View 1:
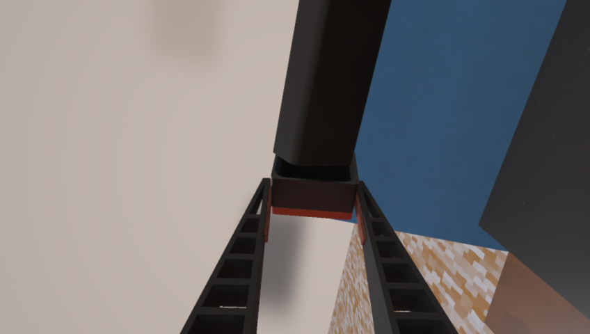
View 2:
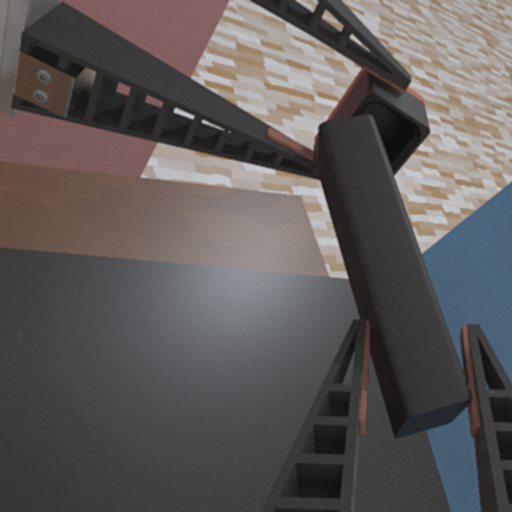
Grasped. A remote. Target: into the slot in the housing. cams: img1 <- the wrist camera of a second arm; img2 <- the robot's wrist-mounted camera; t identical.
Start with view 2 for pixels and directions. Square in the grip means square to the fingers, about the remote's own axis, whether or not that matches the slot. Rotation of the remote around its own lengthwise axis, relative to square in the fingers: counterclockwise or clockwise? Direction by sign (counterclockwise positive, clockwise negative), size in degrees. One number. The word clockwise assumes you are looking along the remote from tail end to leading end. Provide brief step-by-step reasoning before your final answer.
Across its leading end, its midline runs from (318, 154) to (371, 146)
Square in the fingers, that would run from (318, 156) to (371, 144)
So it's rolled about 4° clockwise
=> -4

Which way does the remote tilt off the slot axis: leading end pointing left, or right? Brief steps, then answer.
Leading end at (345, 150)
50 mm back along its center line: (385, 275)
If it were straight, that would be at (346, 247)
The difference has a component of 38.0 px right
At about 3.34 px/mm, that's 38.0 / 3.34 = 11.4 mm
Its tail end leans asin(11.4 / 50) = 13° that way, so its leading end points left
=> left

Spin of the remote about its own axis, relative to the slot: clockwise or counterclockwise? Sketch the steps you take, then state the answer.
Across its leading end, its midline runs from (318, 154) to (371, 146)
Matched to the slot, that would run from (322, 144) to (365, 156)
So it's rolled about 33° counterclockwise
=> counterclockwise

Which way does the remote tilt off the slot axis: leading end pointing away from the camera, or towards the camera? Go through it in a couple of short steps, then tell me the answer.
If it were straight, the remote would be seen about 33° from end-on
It's seen about 52° from end-on
Its tail end leans 52 - 33 = 19° away from the camera, so its leading end points towards the camera
=> towards

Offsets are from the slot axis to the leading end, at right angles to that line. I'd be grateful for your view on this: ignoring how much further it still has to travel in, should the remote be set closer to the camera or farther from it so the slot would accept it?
farther

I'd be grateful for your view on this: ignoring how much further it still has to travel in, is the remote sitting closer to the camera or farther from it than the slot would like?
closer

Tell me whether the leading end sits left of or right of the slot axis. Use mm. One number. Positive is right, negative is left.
-9.0

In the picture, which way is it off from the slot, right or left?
left
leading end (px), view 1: (312, 158)
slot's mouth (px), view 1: (315, 163)
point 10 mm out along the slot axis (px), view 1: (316, 146)
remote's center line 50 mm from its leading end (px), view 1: (337, 38)
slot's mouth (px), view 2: (370, 152)
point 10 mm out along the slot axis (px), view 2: (371, 168)
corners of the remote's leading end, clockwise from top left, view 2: (317, 121), (374, 113), (368, 174), (319, 182)
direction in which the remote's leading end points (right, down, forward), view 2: [-0.29, -0.88, 0.37]
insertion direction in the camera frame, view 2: [-0.07, -0.74, 0.67]
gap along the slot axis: 11.6 mm
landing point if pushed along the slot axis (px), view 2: (344, 132)
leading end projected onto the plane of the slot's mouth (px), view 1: (310, 179)
